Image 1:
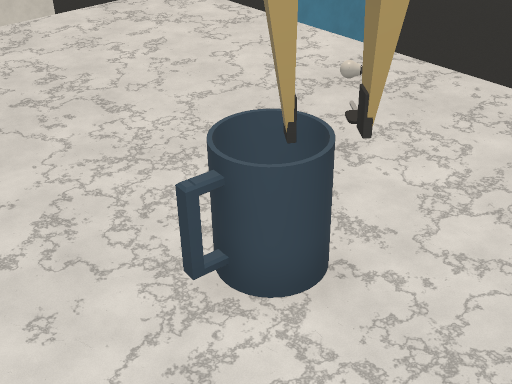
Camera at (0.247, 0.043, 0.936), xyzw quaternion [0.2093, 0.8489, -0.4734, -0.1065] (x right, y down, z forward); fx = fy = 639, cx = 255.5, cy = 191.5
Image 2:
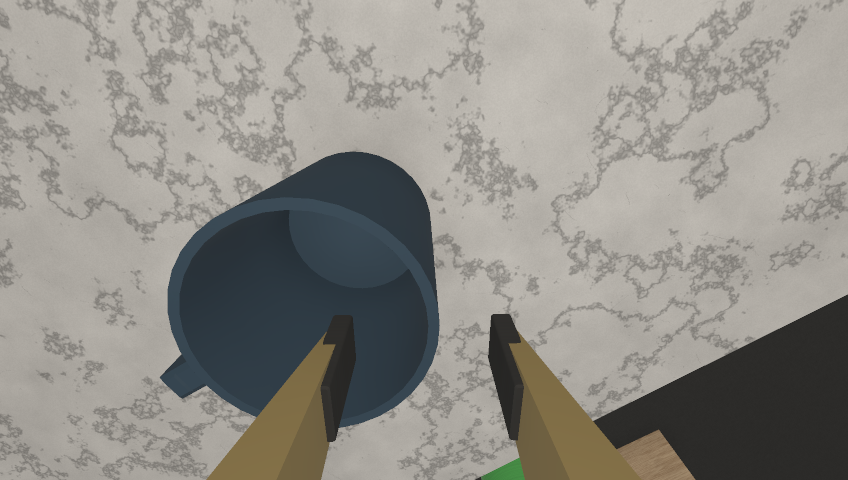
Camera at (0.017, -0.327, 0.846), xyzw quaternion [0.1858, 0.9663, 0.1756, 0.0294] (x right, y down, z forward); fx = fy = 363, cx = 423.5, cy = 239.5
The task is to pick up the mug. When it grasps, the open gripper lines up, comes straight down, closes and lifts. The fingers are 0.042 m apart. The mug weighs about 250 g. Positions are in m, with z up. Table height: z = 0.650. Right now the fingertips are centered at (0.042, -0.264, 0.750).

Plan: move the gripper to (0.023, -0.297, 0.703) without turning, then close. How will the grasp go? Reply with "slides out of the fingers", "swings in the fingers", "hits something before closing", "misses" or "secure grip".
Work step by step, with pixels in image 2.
Open fingertips: (382, 186) and (487, 185)
Their height above the table: 0.053 m
Way in: a finger hits the mug at (344, 207).
Answer: hits something before closing

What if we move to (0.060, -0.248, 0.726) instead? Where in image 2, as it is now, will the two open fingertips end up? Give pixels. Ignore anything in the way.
(342, 346) and (448, 345)

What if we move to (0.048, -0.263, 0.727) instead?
(352, 308) and (464, 307)
